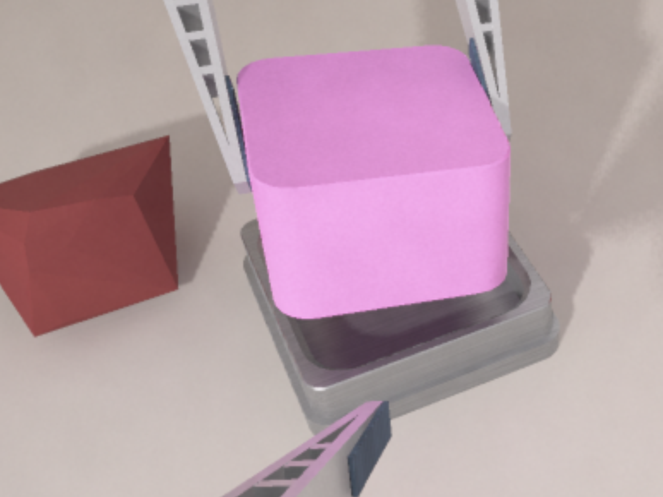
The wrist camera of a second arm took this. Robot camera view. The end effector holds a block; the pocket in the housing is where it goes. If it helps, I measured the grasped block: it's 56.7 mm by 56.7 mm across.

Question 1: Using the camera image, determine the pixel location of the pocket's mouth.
(391, 261)
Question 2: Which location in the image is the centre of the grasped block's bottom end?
(380, 234)
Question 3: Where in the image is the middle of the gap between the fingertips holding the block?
(377, 163)
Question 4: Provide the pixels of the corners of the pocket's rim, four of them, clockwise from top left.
(256, 228), (449, 169), (535, 296), (321, 374)
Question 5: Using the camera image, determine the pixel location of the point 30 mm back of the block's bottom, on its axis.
(371, 134)
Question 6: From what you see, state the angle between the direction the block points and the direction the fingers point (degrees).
58°
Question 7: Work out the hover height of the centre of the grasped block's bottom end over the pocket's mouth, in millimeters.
11.3 mm
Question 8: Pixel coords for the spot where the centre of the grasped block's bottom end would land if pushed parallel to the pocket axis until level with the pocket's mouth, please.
(386, 265)
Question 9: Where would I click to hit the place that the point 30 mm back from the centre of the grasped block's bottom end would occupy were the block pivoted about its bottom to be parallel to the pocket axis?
(362, 141)
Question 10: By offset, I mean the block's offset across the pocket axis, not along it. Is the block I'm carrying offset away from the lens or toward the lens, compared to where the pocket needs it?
It's offset toward the lens.
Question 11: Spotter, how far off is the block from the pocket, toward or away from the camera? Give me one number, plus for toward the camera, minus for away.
+1.2 mm
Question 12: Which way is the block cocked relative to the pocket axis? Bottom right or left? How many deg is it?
left, 4°
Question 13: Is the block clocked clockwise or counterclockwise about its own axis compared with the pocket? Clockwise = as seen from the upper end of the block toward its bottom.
clockwise
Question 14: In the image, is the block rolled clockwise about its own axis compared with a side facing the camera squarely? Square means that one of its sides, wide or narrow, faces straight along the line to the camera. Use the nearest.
no
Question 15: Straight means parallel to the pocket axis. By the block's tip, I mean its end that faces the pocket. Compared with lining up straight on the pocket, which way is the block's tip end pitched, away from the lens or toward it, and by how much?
Toward the lens, 4°
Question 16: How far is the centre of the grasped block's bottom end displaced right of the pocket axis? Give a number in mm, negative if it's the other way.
-1.7
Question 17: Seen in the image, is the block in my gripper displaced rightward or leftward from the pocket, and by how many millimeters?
Leftward, 1.7 mm
